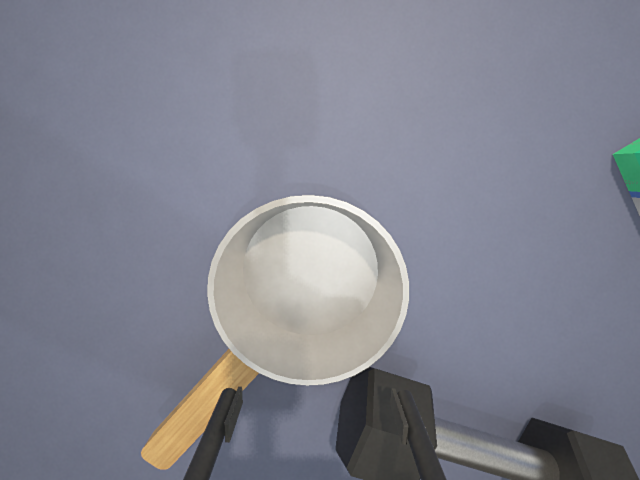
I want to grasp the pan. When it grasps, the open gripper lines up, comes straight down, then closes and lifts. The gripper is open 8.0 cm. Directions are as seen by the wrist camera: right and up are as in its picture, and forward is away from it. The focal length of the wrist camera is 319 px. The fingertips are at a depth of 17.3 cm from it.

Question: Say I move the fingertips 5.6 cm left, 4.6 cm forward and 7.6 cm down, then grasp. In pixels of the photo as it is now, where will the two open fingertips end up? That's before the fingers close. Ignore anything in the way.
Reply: [176, 473] and [293, 474]

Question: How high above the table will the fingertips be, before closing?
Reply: 3.6 cm

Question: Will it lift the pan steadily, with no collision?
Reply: No.

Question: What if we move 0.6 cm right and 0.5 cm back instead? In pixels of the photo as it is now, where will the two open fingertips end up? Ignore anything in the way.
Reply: [251, 399] and [403, 400]

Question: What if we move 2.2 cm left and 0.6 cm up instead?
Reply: [201, 382] and [349, 384]

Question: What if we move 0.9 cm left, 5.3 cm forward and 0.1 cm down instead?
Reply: [248, 359] and [362, 360]

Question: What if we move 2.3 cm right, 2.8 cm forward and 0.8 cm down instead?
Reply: [289, 384] and [416, 386]

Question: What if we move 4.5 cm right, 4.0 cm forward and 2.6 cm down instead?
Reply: [324, 403] and [444, 405]

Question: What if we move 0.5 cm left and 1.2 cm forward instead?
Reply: [238, 384] and [376, 386]

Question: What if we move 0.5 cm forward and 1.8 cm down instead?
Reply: [245, 422] and [388, 423]

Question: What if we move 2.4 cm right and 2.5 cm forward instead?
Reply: [291, 375] and [420, 376]
